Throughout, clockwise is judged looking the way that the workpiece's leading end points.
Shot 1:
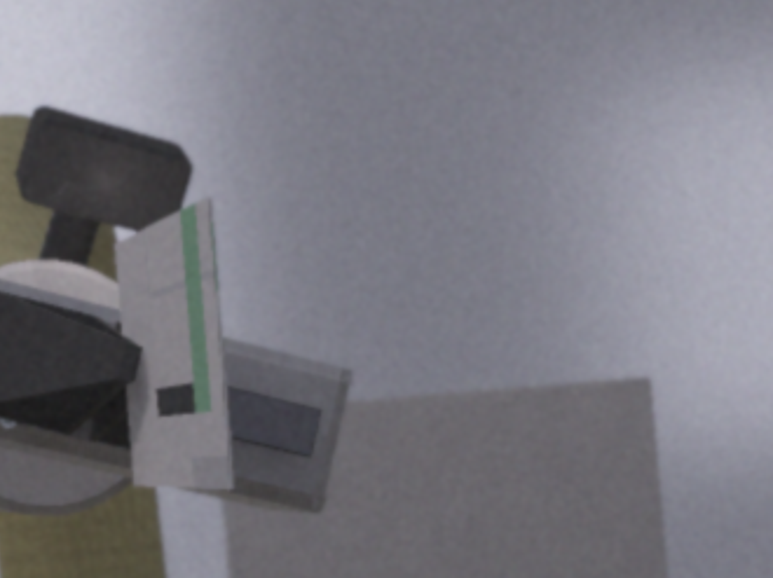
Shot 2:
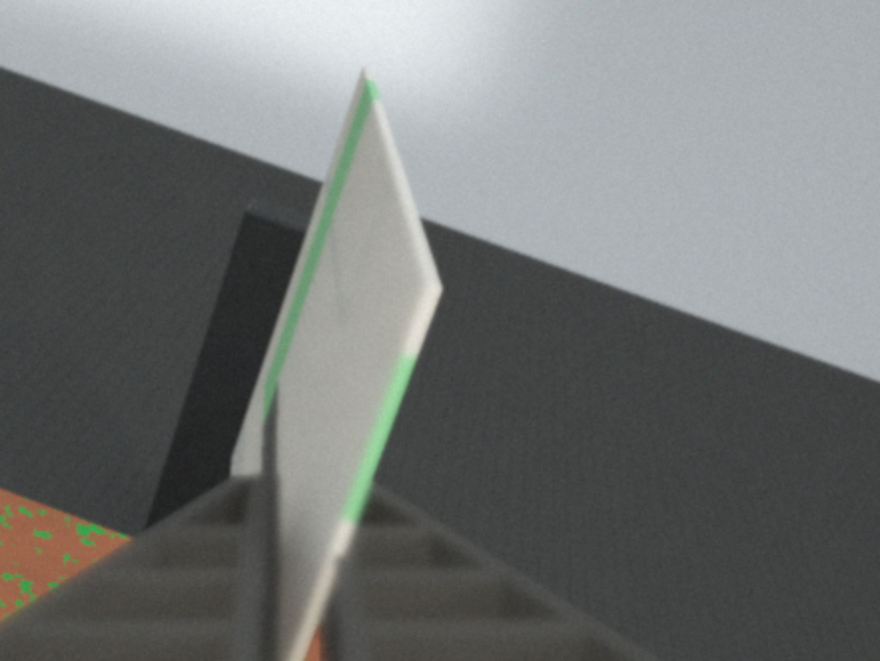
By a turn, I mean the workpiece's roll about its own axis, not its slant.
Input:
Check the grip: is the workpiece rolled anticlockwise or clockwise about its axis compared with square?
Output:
Clockwise
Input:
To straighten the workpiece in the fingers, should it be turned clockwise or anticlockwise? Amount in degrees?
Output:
Anticlockwise, 18°
